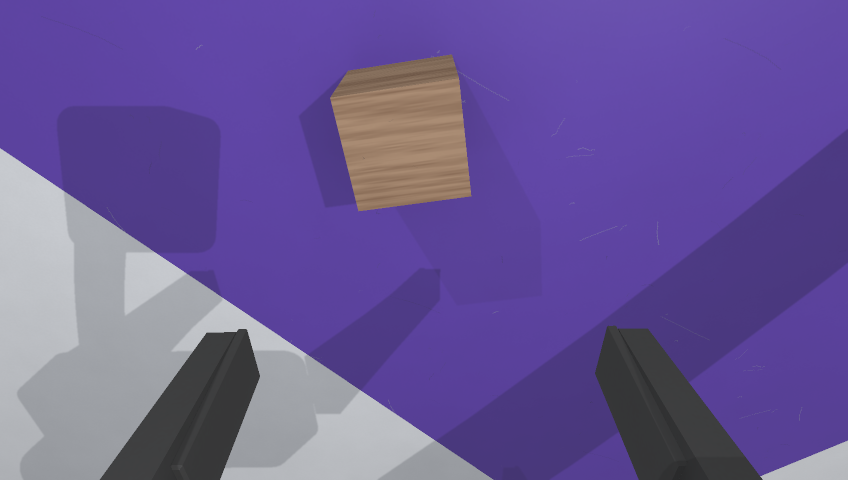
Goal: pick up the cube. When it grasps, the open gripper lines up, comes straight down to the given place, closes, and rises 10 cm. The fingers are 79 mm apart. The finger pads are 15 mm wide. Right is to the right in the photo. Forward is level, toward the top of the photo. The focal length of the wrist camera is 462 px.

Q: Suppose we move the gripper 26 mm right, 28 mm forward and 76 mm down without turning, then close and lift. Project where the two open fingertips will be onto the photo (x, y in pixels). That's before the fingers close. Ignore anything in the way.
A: (386, 129) and (620, 126)

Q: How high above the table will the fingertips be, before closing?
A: 11 mm

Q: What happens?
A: A finger hits the cube on the way in.
